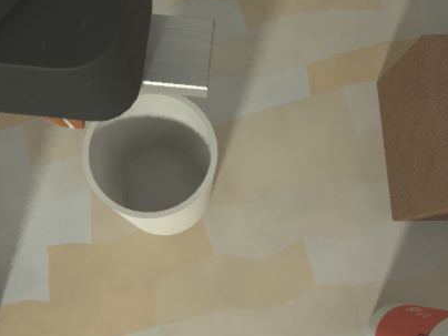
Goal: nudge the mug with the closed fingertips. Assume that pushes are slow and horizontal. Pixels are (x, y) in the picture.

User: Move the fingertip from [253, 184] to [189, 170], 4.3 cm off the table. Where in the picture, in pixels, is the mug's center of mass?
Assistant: [161, 167]

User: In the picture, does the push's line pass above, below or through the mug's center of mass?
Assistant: Through it

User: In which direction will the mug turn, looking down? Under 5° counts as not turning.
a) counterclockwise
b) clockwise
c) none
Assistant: c
